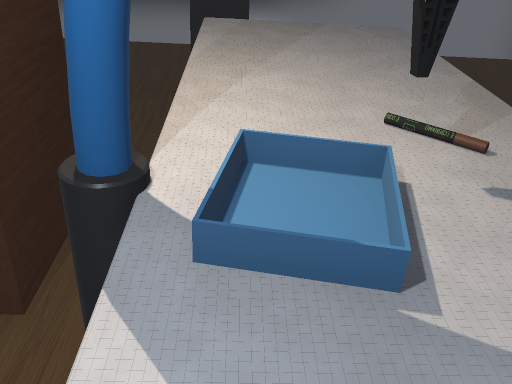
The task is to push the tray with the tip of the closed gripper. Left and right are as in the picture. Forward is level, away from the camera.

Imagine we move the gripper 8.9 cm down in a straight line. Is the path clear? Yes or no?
Yes
